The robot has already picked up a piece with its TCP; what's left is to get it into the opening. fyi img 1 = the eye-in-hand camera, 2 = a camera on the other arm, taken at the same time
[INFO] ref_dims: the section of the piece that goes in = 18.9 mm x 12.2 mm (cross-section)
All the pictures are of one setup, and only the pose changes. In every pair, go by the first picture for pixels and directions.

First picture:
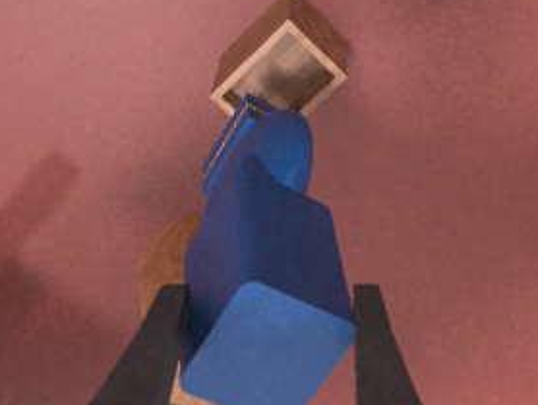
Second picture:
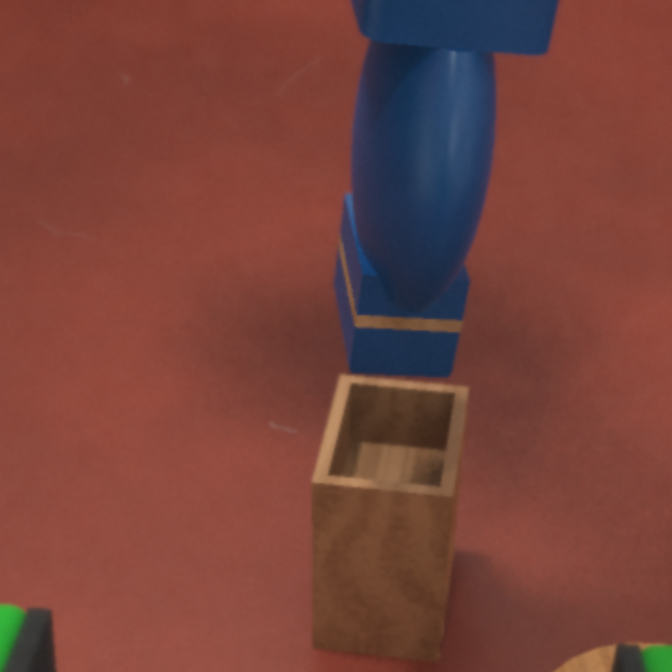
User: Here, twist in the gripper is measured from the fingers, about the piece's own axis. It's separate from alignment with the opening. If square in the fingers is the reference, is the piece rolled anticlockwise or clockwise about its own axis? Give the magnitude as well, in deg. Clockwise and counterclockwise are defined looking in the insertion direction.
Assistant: 32° clockwise

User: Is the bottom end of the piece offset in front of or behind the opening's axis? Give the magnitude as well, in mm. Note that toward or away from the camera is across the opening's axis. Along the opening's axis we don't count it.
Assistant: 6 mm behind

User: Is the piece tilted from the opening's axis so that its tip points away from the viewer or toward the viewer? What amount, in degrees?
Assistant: 2° toward

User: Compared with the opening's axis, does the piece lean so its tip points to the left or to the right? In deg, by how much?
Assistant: 5° left

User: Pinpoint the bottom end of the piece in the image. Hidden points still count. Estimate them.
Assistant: (249, 140)

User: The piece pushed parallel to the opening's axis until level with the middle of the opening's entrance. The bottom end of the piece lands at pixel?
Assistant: (254, 107)

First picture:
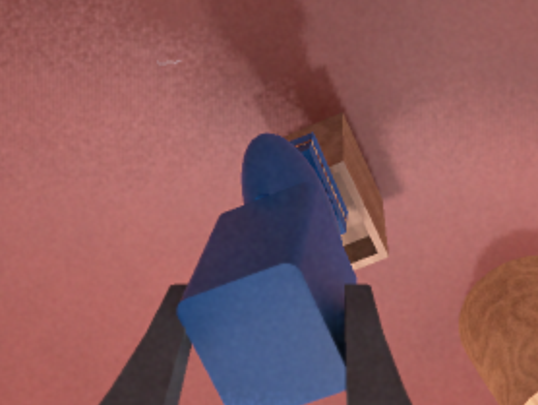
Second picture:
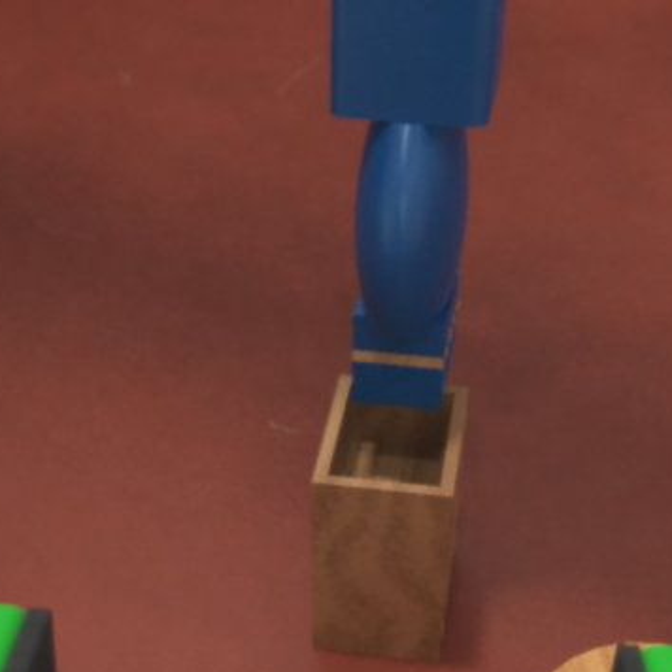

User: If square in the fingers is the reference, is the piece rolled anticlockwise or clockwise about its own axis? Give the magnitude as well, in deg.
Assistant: 23° anticlockwise

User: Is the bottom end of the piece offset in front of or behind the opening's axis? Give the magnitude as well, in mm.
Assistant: 11 mm in front

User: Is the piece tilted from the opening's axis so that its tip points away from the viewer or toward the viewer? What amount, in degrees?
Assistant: 5° away

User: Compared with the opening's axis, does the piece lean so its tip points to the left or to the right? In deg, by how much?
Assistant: 3° right

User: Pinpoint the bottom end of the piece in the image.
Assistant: (304, 181)

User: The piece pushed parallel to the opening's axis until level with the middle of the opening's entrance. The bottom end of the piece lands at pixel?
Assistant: (305, 179)
